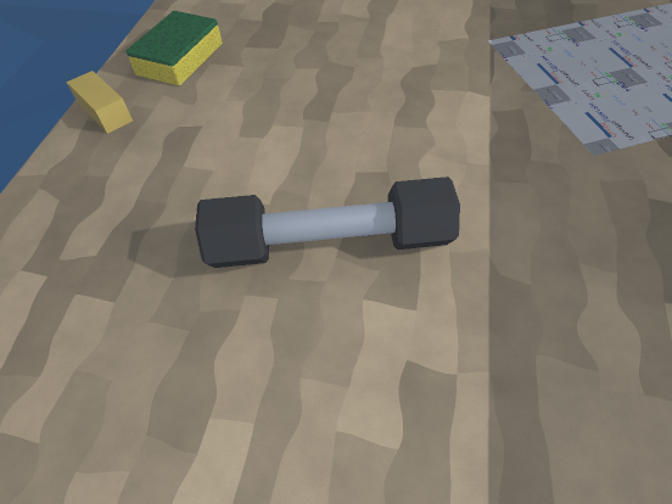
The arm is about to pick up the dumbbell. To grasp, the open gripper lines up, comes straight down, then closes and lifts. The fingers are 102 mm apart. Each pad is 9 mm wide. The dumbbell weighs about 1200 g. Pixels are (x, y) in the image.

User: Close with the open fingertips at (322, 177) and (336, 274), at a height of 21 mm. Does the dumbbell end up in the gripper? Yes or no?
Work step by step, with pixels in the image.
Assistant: Way in: clear.
The fingers overlap it by 15 mm from their tips.
Width at the pads: 23 mm
Once gripped, the pads press on it head-on.
Weight: about 1200 g
Center of mass: (329, 223), 1 mm horizontally from the middle of where it's gripped
The pads can hold that.
Answer: Yes
